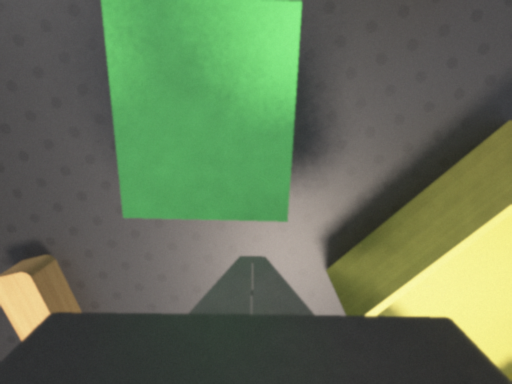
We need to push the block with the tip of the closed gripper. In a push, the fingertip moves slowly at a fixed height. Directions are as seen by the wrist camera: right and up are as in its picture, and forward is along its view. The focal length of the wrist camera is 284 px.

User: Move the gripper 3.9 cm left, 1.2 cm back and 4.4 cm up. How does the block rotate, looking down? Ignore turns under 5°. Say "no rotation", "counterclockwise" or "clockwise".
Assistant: clockwise

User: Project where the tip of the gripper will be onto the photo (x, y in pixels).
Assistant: (168, 175)

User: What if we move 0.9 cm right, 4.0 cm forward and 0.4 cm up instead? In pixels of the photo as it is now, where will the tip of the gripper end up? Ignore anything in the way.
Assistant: (266, 241)

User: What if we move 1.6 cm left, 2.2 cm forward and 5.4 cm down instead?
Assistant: (225, 346)

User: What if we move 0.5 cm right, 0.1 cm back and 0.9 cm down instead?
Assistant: (262, 283)

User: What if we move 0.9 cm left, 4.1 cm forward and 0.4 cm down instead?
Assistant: (239, 254)

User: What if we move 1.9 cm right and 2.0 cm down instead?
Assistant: (289, 304)

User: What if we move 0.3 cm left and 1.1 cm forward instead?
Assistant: (247, 259)

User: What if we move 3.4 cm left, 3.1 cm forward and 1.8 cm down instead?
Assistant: (198, 281)
